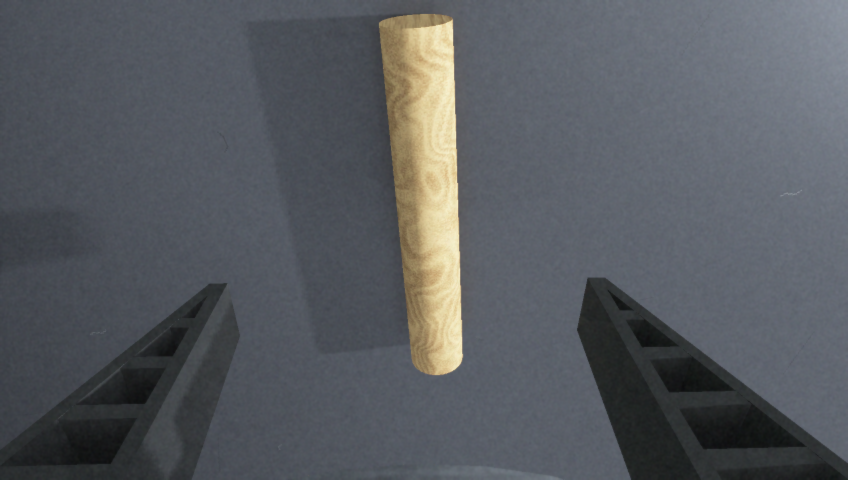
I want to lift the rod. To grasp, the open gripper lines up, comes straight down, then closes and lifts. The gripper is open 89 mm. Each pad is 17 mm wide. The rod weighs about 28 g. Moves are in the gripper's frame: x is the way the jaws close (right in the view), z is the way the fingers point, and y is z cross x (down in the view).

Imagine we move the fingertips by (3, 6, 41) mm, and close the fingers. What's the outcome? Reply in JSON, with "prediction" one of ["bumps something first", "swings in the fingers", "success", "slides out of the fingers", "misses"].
{"prediction": "misses"}

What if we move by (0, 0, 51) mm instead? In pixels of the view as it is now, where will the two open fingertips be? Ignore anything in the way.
(275, 212) and (539, 209)

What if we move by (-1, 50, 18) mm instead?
(274, 393) and (541, 388)

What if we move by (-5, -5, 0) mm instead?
(210, 295) and (565, 289)

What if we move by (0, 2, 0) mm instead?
(235, 316) and (580, 310)

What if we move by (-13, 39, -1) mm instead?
(212, 418) and (518, 411)
